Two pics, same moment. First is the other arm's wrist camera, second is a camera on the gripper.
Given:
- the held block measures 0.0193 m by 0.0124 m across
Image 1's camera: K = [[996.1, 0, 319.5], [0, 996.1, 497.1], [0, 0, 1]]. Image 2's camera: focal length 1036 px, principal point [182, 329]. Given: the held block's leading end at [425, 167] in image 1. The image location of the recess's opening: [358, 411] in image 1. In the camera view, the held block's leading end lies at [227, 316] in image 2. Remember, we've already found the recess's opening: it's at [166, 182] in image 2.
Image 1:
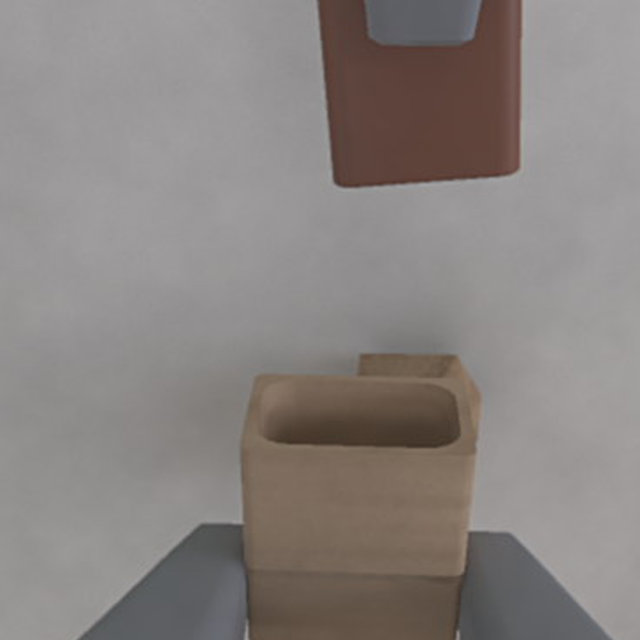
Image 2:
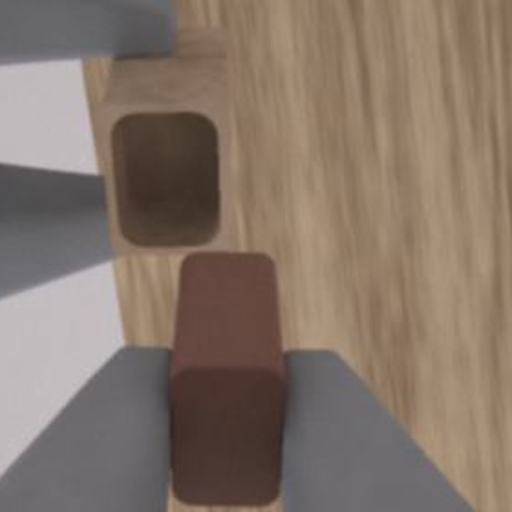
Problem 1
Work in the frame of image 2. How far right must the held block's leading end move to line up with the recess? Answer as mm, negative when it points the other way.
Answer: -10

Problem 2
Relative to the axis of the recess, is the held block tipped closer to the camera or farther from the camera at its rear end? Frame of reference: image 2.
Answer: closer

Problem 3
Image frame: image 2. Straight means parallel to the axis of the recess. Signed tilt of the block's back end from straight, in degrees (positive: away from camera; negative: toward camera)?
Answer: -6°

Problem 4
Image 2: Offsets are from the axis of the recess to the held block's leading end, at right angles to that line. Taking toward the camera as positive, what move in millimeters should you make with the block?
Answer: 5 mm

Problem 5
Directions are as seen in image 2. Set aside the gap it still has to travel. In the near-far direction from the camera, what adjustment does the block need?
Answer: Move it nearer the camera.

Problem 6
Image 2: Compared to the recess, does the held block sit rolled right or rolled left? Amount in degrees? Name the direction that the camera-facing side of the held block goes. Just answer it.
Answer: right, 2°

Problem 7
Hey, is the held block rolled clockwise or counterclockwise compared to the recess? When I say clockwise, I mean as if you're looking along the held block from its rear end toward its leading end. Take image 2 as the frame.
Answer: clockwise

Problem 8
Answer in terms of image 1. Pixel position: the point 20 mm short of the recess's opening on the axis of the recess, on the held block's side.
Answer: [363, 238]

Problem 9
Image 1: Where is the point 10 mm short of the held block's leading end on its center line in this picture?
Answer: [421, 67]

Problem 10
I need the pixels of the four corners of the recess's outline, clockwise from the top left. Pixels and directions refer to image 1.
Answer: [265, 378], [454, 383], [463, 449], [252, 443]

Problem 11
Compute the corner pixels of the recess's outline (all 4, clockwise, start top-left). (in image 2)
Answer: [107, 113], [217, 111], [221, 246], [120, 248]

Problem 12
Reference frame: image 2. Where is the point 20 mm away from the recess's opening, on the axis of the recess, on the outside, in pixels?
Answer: [158, 256]

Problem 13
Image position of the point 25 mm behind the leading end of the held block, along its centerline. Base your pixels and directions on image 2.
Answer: [226, 430]

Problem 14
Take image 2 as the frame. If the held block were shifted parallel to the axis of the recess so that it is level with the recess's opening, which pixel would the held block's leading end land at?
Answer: [228, 218]

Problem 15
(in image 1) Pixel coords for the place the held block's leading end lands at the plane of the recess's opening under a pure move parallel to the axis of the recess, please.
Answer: [412, 377]
